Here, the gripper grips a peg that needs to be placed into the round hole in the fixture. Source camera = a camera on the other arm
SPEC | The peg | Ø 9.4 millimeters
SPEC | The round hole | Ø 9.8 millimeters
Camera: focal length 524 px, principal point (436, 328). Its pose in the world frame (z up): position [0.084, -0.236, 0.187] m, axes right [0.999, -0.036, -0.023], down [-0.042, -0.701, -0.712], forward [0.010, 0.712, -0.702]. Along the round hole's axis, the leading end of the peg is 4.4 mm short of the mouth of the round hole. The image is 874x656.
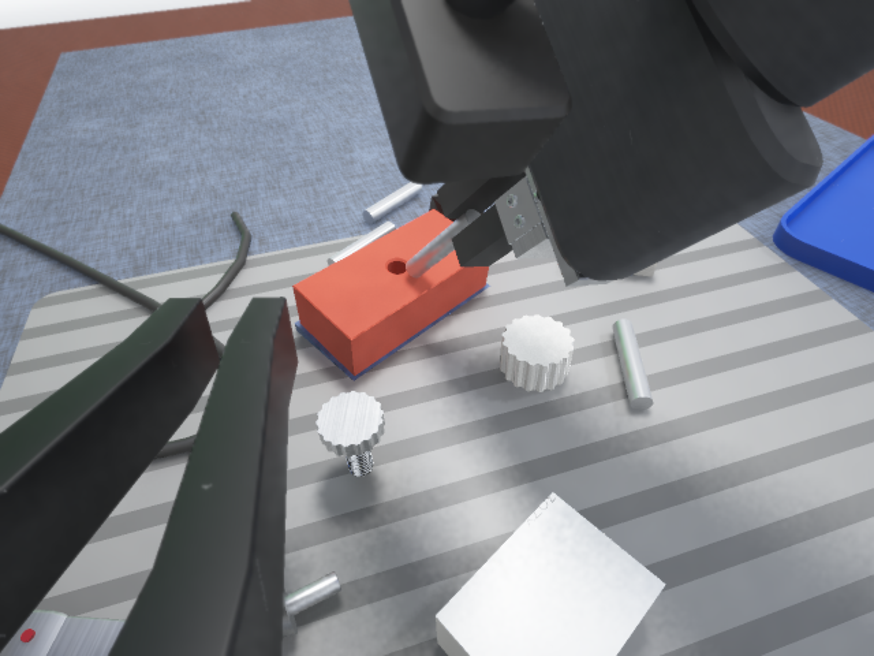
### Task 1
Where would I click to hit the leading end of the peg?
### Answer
(414, 268)

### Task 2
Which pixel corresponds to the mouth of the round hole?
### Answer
(397, 266)

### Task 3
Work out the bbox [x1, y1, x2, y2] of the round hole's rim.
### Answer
[387, 259, 407, 272]

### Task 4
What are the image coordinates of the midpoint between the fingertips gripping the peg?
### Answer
(462, 229)

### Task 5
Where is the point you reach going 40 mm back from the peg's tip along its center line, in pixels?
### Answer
(464, 228)

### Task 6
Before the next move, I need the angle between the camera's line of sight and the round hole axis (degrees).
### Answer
47°

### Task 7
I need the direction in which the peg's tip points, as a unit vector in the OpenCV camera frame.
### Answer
[-0.55, 0.34, 0.76]

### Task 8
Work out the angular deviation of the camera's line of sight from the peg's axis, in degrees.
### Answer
42°

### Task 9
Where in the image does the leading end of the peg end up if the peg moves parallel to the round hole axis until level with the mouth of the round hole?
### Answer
(413, 275)

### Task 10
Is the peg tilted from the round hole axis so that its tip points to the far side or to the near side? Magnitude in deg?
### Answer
far side, 17°

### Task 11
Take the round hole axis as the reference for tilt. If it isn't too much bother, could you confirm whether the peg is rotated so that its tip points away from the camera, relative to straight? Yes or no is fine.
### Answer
Yes

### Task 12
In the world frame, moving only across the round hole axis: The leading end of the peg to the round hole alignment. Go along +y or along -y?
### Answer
+y

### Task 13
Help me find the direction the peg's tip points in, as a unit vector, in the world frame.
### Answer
[-0.56, 0.33, -0.76]

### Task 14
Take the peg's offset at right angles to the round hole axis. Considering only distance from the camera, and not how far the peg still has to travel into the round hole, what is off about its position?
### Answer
It is too close to the camera

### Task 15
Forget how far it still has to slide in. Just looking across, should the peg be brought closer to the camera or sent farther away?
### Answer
farther away

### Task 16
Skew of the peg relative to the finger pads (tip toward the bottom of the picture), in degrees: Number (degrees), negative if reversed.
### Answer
0

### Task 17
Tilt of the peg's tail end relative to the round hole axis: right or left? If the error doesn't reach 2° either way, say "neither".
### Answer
right

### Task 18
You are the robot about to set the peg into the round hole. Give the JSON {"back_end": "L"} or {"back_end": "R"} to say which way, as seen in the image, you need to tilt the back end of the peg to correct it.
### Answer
{"back_end": "L"}

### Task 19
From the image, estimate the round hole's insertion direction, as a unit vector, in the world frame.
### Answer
[-0.08, 0.09, -0.99]
